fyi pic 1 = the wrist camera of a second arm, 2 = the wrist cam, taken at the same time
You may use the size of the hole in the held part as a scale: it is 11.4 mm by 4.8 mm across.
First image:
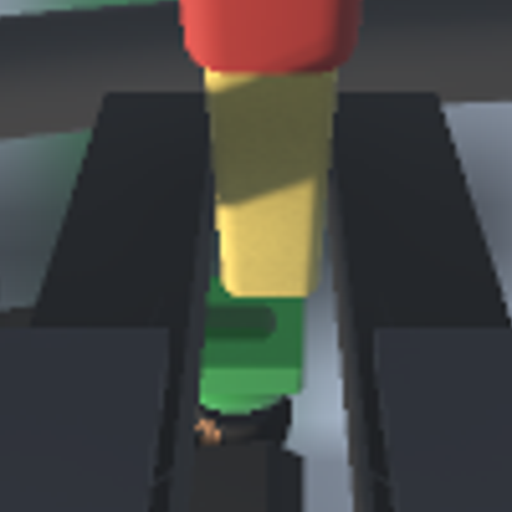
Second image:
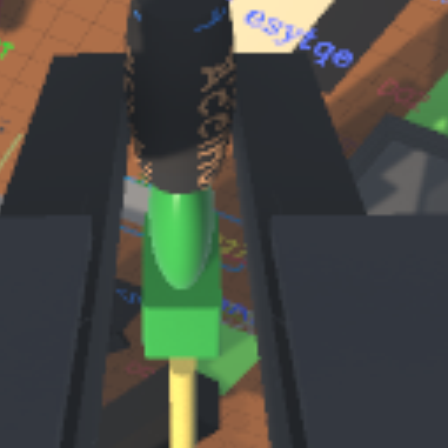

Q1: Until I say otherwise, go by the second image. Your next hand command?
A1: Shift the held part 5 mm farther from the camera. Then guide it straight on.
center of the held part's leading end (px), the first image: [231, 322]
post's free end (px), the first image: [271, 277]
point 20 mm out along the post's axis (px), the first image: [271, 325]
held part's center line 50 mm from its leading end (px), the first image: [238, 412]
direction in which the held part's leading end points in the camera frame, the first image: [0.00, -0.41, -0.91]
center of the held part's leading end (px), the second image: [181, 309]
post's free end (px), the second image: [182, 348]
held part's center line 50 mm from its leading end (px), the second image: [180, 85]
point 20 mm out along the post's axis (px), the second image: [181, 278]
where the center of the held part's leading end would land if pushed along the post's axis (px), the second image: [182, 373]
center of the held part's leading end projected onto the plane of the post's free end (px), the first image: [227, 277]
